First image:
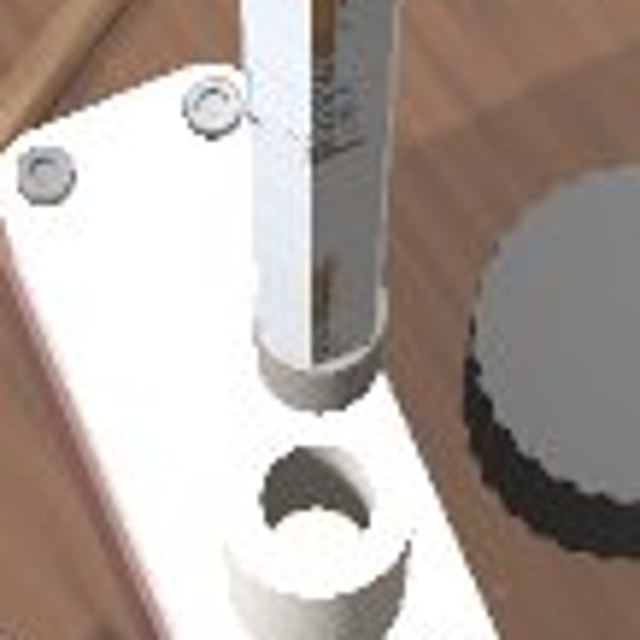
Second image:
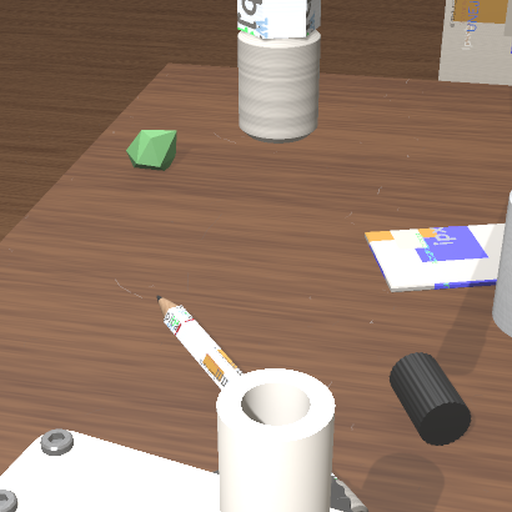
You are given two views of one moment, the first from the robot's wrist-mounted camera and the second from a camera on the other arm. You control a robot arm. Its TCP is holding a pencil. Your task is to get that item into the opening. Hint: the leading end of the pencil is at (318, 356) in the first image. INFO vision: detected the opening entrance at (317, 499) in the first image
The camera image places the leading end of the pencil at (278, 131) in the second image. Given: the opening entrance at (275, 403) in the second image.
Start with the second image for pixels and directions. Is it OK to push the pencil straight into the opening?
Yes. It's lined up and straight, so push it straight in.
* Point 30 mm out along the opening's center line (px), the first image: (318, 408)
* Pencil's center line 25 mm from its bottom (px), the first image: (320, 254)
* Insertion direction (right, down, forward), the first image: [0.02, 0.13, 0.99]
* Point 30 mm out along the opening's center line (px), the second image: (277, 231)
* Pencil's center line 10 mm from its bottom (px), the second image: (278, 55)
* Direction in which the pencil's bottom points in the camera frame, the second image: [0.01, 0.85, 0.52]
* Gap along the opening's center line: 44.8 mm
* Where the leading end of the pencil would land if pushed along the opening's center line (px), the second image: (275, 403)
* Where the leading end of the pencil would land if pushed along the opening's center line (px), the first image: (317, 499)
